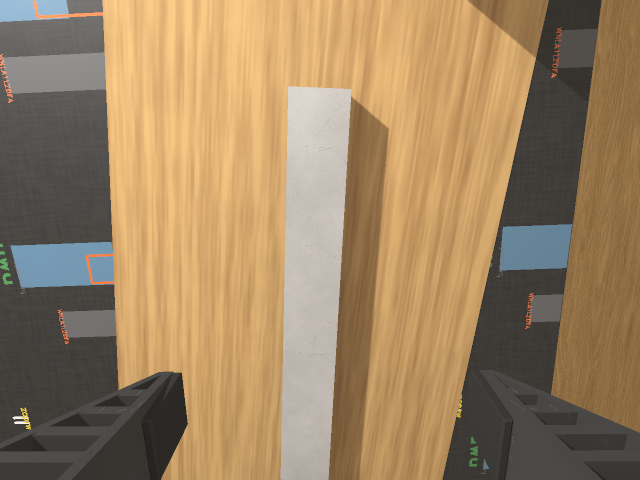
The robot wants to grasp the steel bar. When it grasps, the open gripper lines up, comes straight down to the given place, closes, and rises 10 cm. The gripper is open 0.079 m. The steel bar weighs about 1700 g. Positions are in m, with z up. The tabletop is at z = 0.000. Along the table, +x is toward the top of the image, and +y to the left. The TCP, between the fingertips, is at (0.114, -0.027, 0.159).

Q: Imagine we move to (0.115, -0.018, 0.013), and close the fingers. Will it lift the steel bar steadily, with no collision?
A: No

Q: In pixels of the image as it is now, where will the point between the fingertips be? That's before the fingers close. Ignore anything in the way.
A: (310, 249)
